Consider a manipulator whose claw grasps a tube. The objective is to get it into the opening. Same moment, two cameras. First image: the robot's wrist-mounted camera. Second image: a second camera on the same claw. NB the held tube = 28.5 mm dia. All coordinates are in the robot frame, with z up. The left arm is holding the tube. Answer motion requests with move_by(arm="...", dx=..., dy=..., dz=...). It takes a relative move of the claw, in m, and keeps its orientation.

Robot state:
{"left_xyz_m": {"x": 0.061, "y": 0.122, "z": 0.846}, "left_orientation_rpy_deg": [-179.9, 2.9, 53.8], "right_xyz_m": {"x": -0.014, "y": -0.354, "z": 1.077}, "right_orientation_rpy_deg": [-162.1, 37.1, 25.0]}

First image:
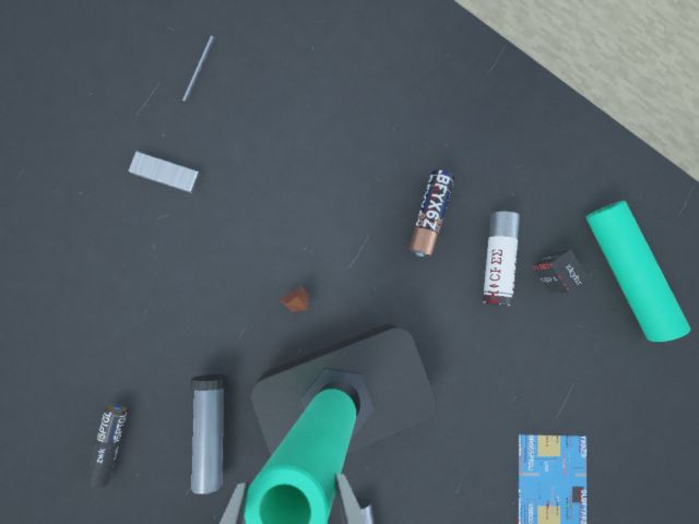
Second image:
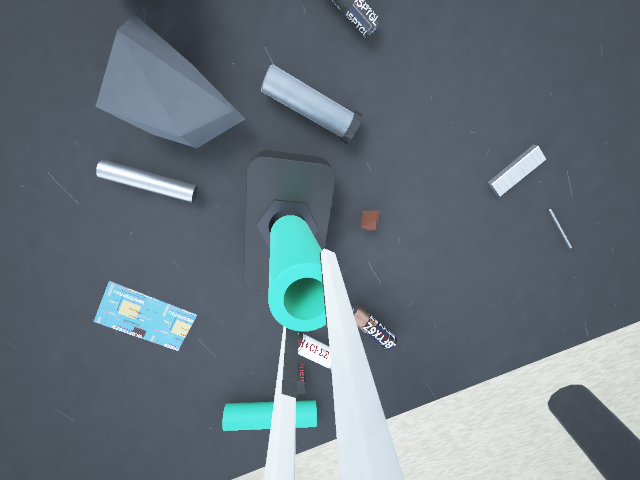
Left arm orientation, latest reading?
[-179.9, 2.9, 53.8]

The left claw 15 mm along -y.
move_by(arm="left", dx=0.000, dy=-0.015, dz=0.000)
